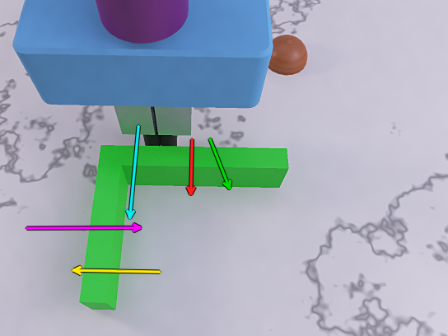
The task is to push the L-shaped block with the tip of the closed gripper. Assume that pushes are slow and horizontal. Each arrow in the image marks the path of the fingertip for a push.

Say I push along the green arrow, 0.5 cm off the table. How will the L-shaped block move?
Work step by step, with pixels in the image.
The push goes from (210, 139) to (229, 188).
In the image, it goes mostly down.
The center of mass is at (159, 194). Projected to the push's height, it's at (160, 200).
The push's line passes right of the center of mass.
Pushing down, right of the center of mass, turns it clockwise.
Answer: It slides, and turns clockwise by about 20° (seen from above).
